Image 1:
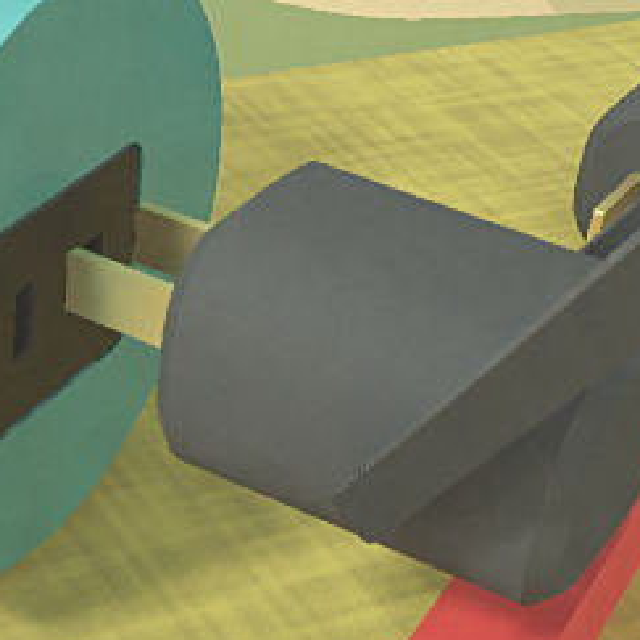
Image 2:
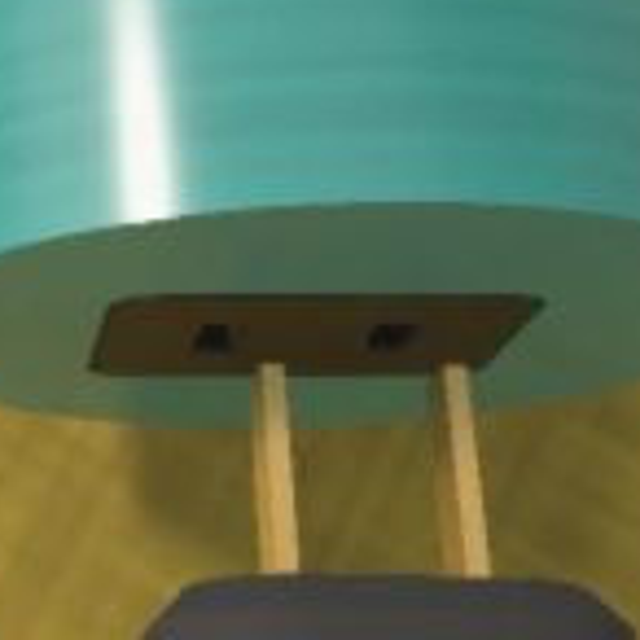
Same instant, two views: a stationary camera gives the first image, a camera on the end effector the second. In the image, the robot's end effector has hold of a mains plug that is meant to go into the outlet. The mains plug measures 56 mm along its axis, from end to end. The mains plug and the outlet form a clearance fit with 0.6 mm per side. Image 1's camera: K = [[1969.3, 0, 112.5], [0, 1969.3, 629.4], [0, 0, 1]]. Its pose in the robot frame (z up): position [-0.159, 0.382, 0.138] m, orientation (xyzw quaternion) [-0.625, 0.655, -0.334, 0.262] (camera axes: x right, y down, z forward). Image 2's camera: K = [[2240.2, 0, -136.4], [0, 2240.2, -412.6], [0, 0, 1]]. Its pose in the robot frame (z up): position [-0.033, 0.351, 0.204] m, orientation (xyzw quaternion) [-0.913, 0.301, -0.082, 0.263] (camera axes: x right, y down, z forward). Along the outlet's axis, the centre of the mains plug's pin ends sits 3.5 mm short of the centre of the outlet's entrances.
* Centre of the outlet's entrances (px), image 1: (58, 297)
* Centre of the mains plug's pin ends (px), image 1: (102, 253)
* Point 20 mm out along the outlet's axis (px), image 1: (228, 363)
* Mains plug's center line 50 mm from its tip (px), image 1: (562, 430)
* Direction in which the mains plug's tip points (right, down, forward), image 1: [-0.84, -0.39, 0.38]
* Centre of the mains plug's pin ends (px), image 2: (354, 370)
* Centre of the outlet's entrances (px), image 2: (305, 338)
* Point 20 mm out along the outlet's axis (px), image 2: (335, 635)
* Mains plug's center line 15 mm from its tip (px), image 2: (376, 599)
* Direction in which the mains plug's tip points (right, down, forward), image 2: [0.02, -0.85, 0.53]
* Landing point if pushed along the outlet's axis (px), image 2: (349, 319)
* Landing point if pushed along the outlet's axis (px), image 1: (73, 242)
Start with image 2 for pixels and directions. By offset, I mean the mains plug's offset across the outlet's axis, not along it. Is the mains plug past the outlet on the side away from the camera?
No
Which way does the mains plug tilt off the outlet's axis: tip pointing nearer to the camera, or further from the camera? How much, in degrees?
0°
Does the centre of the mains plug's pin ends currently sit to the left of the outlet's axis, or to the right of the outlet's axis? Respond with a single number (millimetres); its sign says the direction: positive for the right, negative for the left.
3.3
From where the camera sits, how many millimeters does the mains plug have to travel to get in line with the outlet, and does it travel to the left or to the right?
3.3 mm, to the left
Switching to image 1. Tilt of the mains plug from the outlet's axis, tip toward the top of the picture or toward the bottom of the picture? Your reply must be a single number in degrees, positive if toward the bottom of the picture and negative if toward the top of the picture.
-1
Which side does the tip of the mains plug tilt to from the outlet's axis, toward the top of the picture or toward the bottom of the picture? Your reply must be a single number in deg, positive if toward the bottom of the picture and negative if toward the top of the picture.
-1
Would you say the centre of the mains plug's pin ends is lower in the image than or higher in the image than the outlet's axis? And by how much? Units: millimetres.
Higher, 5.7 mm
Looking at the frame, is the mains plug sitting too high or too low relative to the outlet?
Too high
